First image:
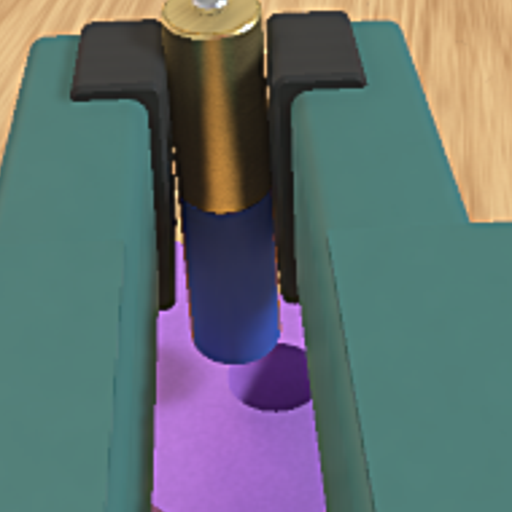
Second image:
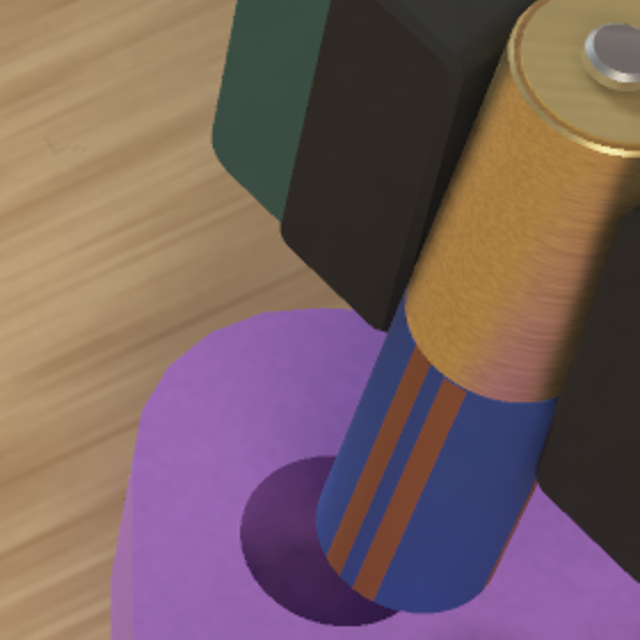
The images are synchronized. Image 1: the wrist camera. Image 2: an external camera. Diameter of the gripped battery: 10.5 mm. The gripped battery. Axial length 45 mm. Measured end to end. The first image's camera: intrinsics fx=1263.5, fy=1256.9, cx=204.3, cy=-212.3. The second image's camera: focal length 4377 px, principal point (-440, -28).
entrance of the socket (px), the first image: (274, 376)
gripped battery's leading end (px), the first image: (236, 331)
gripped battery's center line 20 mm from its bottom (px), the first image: (225, 193)
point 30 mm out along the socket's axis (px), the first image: (266, 153)
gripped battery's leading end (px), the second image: (406, 536)
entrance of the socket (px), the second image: (337, 540)
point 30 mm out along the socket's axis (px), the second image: (411, 264)
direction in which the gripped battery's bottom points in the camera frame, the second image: [-0.08, 0.62, 0.78]
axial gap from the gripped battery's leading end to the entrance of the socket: 6.6 mm
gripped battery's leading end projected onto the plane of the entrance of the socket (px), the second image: (389, 591)
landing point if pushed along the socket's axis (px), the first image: (238, 378)

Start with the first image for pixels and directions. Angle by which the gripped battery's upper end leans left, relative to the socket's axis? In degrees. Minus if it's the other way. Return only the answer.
+1.2

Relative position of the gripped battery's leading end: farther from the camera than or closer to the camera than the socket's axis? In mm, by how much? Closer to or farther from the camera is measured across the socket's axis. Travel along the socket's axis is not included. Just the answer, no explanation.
0.2 mm closer

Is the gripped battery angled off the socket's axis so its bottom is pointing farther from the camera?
yes

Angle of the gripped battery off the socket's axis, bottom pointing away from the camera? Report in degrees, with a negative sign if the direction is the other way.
+5.9
